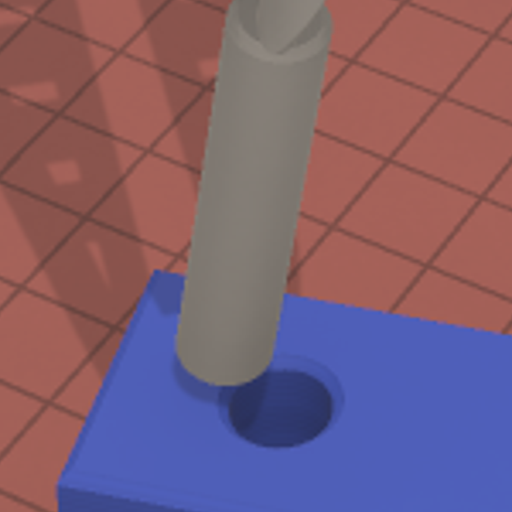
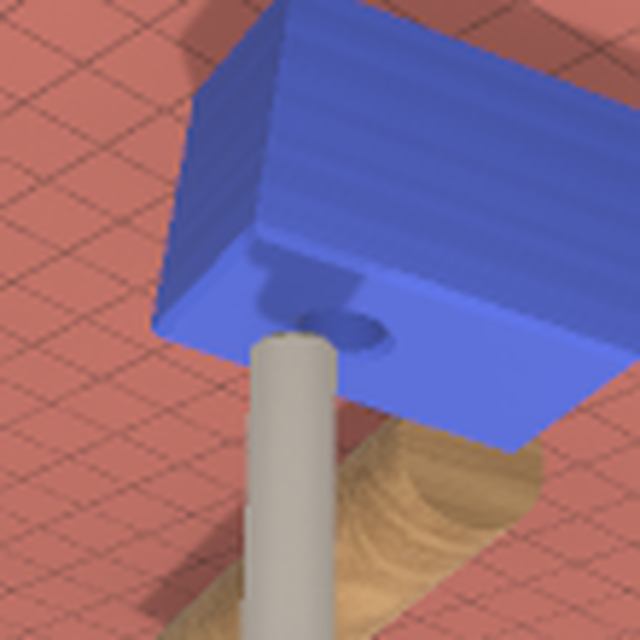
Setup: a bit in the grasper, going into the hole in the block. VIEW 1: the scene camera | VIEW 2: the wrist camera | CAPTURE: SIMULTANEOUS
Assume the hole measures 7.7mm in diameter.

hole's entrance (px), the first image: [280, 400]
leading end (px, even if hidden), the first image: [223, 351]
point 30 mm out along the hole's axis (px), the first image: [275, 100]
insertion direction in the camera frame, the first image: [-0.06, 0.83, 0.56]
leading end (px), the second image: [293, 343]
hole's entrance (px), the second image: [341, 337]
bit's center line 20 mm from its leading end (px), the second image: [288, 581]
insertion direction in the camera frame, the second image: [0.08, -0.76, 0.64]
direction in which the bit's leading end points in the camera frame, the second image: [-0.02, -0.85, 0.53]
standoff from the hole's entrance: 2.7 mm
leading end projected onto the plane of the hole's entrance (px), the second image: [297, 314]
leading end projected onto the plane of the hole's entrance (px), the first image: [224, 377]
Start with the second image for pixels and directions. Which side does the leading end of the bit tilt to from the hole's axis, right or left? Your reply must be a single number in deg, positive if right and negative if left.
-6.5
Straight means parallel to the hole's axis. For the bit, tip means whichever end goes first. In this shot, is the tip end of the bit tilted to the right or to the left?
It's tilted to the left.
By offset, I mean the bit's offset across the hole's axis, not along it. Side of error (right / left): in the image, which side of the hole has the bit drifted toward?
Left
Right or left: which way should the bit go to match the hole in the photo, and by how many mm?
Right, 3.9 mm
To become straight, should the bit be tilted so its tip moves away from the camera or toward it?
It should be tilted so its tip moves away from the camera.
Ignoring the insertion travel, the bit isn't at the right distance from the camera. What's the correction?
Move it farther from the camera.
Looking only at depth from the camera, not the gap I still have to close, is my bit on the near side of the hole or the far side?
It's on the near side.
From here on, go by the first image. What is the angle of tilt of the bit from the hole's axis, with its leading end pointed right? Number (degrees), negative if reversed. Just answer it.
-7.0
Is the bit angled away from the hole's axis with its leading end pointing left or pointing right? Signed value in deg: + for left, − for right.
+7.0
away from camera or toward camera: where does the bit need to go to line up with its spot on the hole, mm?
toward camera, 2.6 mm
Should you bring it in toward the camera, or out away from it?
In toward the camera
